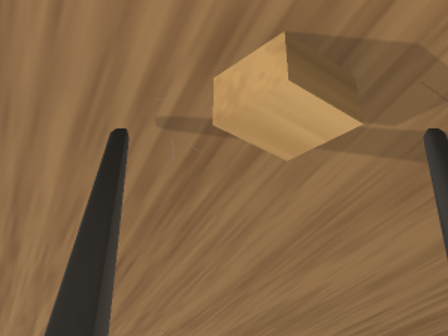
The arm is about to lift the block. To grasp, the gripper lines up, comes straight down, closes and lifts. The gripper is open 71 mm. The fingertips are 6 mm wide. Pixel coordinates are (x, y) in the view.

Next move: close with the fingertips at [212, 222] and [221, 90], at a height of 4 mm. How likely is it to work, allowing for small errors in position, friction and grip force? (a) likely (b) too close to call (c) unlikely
c
